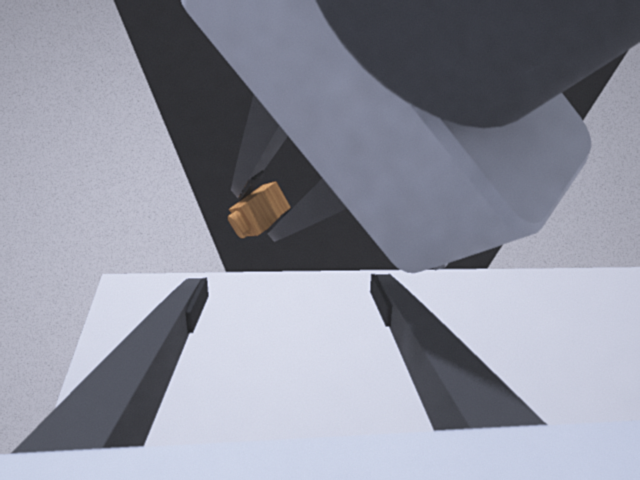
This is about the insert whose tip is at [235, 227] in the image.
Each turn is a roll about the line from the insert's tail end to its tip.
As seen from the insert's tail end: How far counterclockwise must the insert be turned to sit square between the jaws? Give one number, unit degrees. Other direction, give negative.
-19

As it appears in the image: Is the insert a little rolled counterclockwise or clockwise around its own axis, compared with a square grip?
Clockwise

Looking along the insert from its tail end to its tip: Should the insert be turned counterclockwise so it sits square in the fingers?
No
